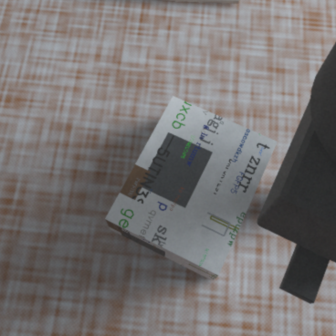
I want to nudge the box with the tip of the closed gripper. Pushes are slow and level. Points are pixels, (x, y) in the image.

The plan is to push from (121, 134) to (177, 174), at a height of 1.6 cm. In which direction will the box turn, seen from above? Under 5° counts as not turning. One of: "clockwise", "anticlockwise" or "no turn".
no turn
